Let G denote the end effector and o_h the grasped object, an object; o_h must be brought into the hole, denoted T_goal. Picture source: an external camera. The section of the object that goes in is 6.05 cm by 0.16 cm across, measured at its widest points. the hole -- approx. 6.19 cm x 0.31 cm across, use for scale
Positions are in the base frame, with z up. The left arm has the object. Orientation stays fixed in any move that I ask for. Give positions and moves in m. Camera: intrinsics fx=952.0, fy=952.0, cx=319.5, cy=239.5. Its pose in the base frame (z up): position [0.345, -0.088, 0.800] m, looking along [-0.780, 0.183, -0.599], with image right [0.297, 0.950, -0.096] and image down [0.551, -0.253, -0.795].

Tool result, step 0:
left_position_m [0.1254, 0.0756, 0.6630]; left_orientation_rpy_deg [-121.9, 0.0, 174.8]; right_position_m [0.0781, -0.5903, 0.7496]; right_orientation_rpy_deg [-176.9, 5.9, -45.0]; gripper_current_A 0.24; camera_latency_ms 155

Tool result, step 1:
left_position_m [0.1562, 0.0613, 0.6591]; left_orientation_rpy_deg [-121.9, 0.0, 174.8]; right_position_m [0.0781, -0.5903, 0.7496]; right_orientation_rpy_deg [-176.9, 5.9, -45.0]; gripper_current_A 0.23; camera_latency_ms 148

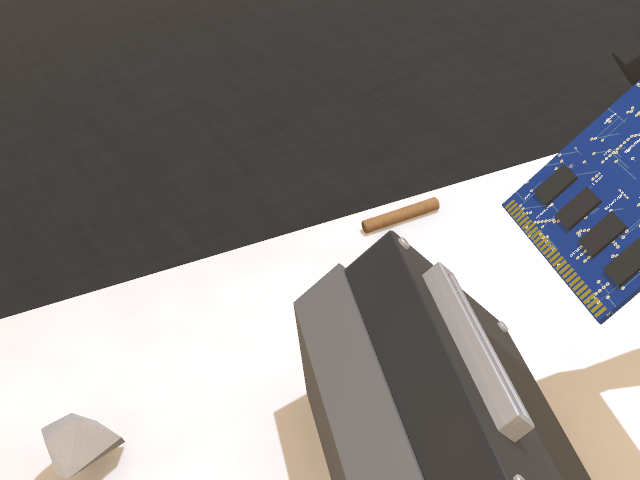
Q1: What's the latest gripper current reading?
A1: 0.23 A

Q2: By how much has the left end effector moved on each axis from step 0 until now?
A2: [0.0308, -0.0143, -0.0039]
